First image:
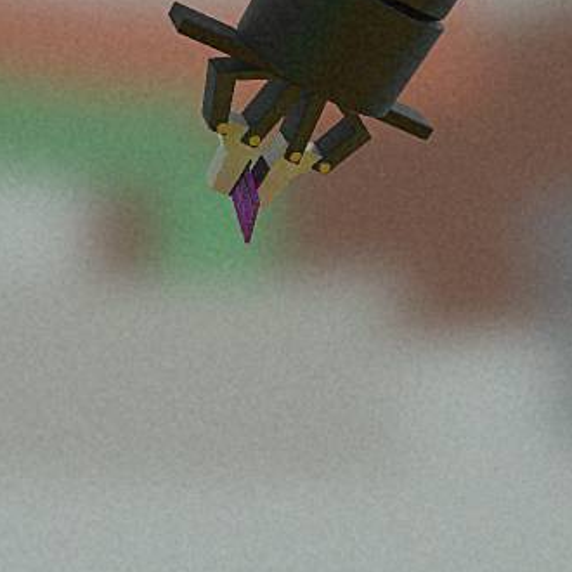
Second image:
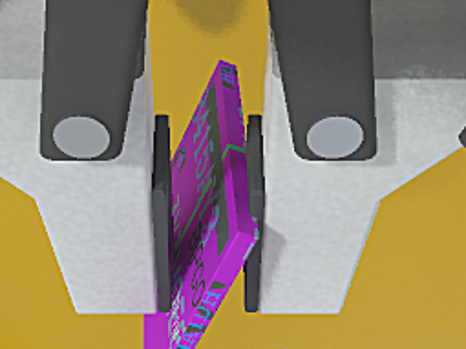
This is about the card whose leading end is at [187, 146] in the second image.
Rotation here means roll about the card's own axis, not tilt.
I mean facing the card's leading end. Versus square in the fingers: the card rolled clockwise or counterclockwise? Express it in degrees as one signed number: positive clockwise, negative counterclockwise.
-23
